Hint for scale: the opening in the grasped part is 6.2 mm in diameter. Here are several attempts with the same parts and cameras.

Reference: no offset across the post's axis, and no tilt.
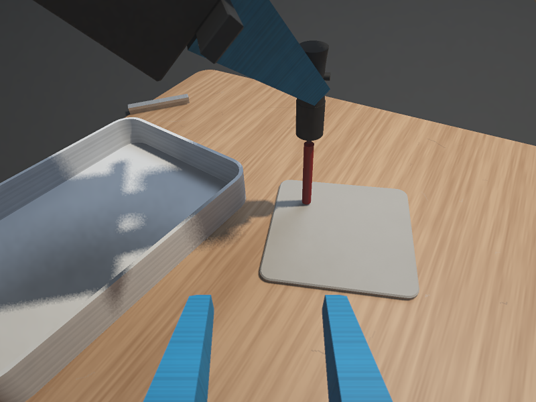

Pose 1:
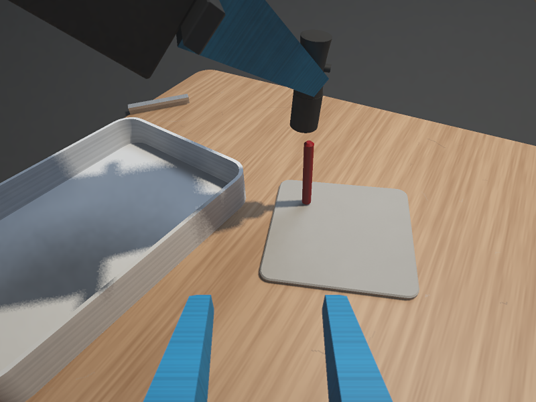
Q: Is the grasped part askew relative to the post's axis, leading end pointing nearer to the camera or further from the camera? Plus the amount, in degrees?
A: 0 deg
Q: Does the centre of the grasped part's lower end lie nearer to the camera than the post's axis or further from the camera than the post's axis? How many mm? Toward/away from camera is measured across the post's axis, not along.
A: 1.1 mm nearer
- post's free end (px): (309, 142)
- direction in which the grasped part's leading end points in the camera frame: [-0.06, 0.72, 0.69]

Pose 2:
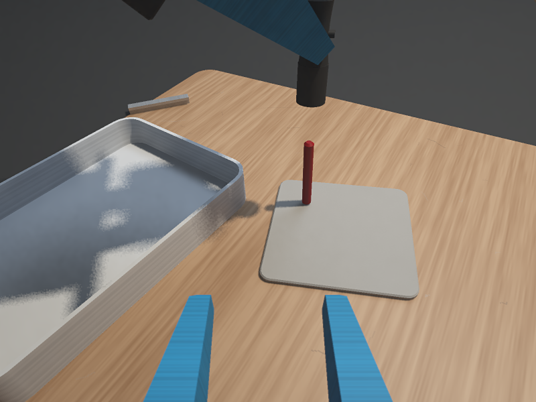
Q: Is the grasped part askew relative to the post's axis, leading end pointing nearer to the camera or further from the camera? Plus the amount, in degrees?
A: 7 deg nearer
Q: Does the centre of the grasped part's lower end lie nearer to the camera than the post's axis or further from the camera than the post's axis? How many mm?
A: 0.0 mm
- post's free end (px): (309, 142)
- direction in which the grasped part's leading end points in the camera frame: [0.00, 0.81, 0.58]

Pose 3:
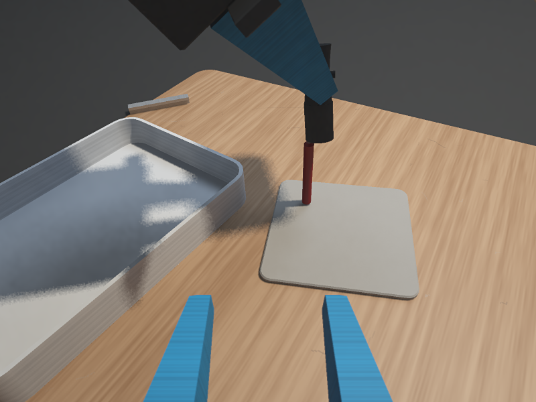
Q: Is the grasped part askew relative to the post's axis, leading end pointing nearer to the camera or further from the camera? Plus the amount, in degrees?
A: 17 deg nearer
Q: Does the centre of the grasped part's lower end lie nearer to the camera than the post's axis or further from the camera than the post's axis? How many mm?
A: 4.2 mm nearer
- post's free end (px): (309, 142)
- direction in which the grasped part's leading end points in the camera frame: [0.09, 0.90, 0.43]

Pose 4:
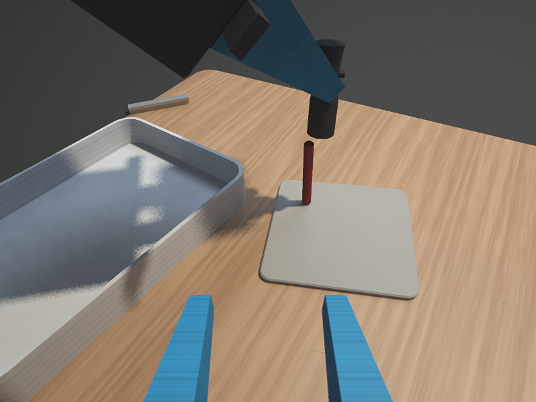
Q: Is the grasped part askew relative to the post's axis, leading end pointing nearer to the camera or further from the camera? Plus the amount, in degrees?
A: 8 deg nearer
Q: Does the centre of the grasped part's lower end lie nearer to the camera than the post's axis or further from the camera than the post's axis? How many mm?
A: 2.2 mm further
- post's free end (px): (309, 142)
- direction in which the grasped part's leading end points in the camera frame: [-0.02, 0.82, 0.58]

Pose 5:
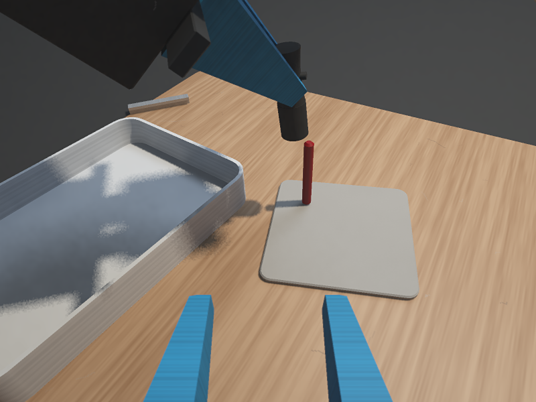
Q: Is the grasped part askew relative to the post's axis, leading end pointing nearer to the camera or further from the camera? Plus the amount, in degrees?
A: 1 deg nearer
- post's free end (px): (309, 142)
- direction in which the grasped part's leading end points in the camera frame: [0.14, 0.74, 0.66]

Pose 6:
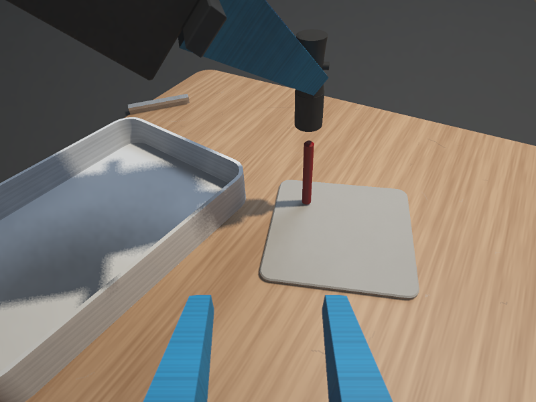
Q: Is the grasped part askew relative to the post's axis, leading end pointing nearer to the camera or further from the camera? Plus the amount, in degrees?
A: 0 deg
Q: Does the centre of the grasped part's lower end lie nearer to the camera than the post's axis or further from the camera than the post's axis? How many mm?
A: 1.1 mm further
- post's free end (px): (309, 142)
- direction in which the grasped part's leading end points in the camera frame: [0.04, 0.73, 0.68]

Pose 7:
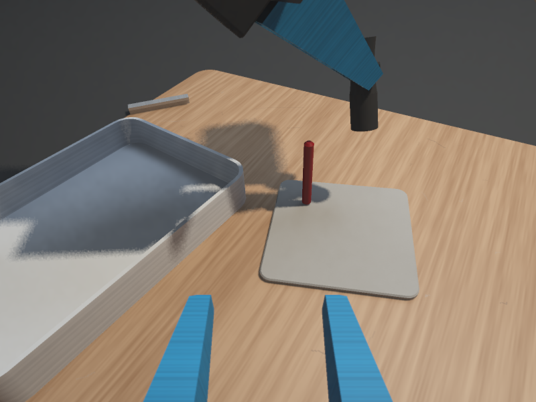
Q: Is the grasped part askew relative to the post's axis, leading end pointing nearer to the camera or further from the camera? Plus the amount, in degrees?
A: 20 deg nearer
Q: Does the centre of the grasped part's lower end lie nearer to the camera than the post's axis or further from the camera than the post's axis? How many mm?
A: 13.5 mm further
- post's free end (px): (309, 142)
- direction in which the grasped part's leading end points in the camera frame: [0.12, 0.92, 0.37]
